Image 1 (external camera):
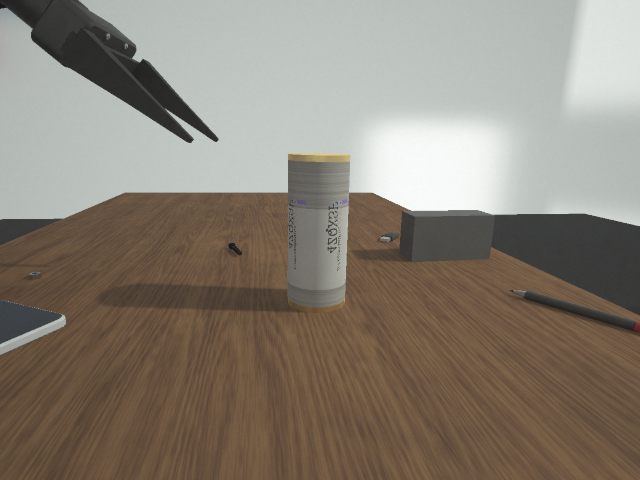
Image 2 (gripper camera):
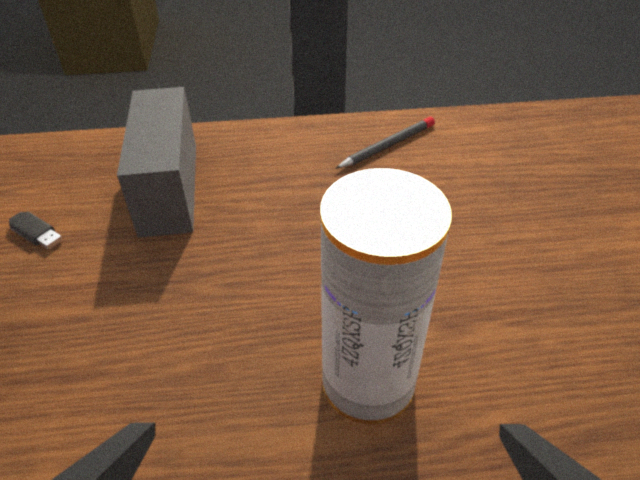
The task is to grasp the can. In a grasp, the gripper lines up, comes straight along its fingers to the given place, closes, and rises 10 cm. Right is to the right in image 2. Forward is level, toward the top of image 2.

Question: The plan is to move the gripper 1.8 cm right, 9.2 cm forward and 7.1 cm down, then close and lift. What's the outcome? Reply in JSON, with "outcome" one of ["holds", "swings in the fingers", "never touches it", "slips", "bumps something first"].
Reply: {"outcome": "holds"}
